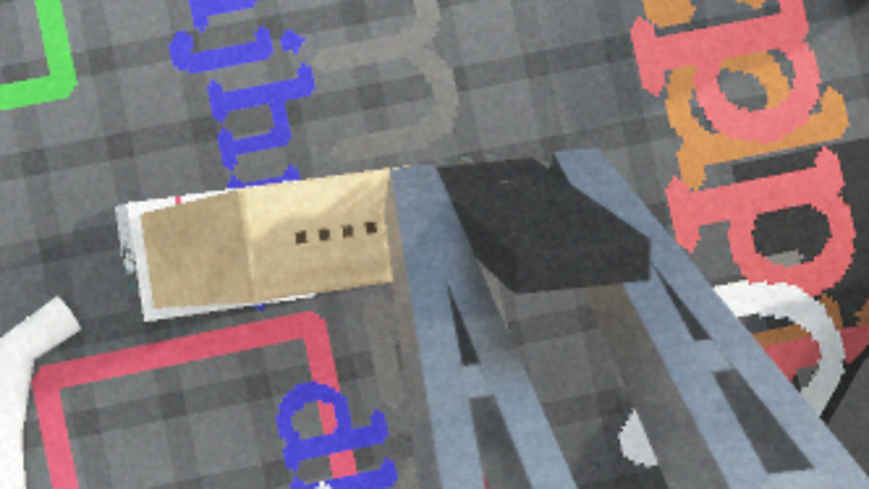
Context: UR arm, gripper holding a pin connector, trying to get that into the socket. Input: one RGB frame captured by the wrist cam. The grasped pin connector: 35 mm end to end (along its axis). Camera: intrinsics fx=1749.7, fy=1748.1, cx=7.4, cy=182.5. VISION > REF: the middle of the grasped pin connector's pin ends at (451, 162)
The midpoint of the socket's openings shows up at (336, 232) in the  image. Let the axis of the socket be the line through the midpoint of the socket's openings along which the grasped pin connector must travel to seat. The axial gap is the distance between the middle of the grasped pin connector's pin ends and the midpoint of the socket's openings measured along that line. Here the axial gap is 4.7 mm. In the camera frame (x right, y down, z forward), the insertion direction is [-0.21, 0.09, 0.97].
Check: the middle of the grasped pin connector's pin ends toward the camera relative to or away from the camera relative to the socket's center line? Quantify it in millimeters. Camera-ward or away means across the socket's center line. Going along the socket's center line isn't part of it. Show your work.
Tip at (451, 162), socket at (336, 232)
Gap along the axis ≈ 4.7 mm
Pushed straight in, it lands at (430, 166)
Its miss has a component of 104.9 px away from the camera
Scale that way ≈ 9.15 px/mm
Offset = 104.9 / 9.15 = 11.5 mm
Answer: 11.5 mm away
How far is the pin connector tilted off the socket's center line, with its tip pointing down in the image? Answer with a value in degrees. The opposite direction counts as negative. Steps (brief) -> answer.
Tip at (451, 162)
30 mm back along its center line: (562, 250)
If it were straight, that would be at (614, 126)
The difference has a component of 112.6 px down in the image
At about 12.03 px/mm, that's 112.6 / 12.03 = 9.4 mm
Its rear end leans asin(9.4 / 30) = 18° that way, so its tip points up in the image
Answer: -18
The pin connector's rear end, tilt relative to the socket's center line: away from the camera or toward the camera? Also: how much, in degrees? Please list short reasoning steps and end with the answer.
Tip at (451, 162)
30 mm back along its center line: (562, 250)
If it were straight, that would be at (614, 126)
The difference has a component of 62.5 px toward the camera
At about 10.87 px/mm, that's 62.5 / 10.87 = 5.7 mm
Its rear end leans asin(5.7 / 30) = 11° that way, so its tip points away from the camera
Answer: 11° toward
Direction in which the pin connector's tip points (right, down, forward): [-0.06, -0.26, 0.96]
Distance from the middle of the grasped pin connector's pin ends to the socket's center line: 12.5 mm
